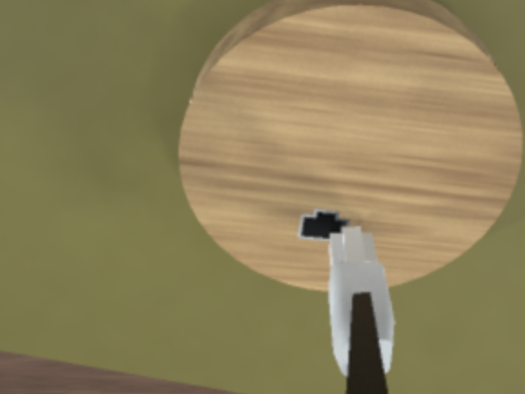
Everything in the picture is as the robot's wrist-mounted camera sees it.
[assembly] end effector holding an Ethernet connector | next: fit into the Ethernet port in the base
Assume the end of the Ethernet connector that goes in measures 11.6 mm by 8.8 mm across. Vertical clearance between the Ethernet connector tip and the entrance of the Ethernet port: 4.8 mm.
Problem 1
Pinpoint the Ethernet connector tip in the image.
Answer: (350, 241)
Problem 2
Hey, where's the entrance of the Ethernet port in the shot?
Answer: (323, 228)
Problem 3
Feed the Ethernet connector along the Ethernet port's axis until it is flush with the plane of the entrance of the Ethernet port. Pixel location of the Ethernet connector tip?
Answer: (349, 230)
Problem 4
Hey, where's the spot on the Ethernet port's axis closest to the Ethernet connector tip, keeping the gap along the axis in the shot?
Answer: (324, 239)
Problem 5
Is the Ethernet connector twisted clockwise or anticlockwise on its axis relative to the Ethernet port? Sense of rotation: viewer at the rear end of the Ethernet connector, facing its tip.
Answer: Anticlockwise
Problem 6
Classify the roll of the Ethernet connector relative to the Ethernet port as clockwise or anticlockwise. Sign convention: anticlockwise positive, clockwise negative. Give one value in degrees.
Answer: +7.4
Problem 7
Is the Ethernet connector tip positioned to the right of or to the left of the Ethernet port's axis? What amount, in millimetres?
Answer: Right, 7.2 mm
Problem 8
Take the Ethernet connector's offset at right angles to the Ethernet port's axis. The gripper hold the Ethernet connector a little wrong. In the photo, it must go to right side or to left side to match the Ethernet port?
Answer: Left side
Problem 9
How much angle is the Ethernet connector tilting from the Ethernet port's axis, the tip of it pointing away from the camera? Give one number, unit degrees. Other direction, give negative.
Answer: -0.5
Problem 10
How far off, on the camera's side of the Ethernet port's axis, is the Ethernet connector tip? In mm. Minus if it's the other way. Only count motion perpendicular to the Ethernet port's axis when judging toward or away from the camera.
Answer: -1.2
